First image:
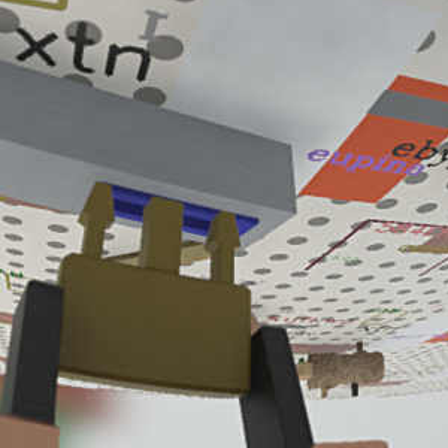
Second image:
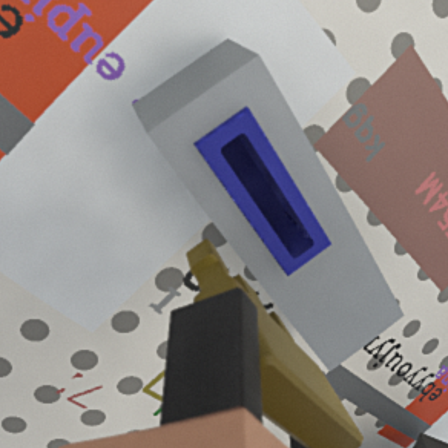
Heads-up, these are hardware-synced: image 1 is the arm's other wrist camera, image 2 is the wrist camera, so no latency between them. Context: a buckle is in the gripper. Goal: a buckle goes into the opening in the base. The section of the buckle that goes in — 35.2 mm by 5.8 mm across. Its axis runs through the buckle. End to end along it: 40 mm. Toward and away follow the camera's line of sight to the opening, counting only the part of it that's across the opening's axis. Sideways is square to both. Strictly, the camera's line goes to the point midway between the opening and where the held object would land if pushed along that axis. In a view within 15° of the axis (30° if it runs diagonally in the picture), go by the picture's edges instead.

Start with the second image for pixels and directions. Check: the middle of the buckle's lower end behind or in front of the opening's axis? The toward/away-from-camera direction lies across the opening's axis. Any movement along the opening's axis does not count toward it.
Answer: Behind
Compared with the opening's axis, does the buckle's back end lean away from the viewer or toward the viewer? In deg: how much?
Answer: 1.3° away
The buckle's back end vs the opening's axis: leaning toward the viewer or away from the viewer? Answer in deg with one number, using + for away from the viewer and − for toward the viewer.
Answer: 1.3
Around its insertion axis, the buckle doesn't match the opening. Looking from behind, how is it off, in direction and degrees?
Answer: Counter-clockwise by 3.0°
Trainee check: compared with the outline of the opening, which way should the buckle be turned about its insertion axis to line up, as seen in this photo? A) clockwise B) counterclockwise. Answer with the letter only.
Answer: A
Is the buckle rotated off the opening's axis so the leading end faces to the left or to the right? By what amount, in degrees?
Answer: 2.0° right
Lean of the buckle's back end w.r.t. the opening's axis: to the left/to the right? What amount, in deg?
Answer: 2.0° left
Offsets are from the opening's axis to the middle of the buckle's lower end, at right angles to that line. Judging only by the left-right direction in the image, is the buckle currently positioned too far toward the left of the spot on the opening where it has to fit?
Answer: Yes
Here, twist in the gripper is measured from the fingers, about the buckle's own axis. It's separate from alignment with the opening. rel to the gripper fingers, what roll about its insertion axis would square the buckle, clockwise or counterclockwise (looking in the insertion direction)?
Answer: clockwise
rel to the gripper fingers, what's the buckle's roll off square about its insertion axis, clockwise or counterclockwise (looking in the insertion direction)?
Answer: counterclockwise
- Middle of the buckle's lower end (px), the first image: [163, 204]
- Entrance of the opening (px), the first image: [172, 218]
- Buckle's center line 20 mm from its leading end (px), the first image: [156, 291]
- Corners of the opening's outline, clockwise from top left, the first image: [109, 197], [240, 227], [228, 236], [101, 207]
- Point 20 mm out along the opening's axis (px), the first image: [168, 293]
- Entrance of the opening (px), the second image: [270, 200]
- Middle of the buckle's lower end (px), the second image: [236, 288]
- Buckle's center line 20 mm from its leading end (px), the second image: [267, 348]
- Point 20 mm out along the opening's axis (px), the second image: [309, 244]
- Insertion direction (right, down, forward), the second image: [-0.32, -0.32, 0.89]
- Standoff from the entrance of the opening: 6.0 mm
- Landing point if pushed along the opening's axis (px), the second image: [227, 274]
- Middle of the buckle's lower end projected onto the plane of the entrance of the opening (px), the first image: [165, 179]
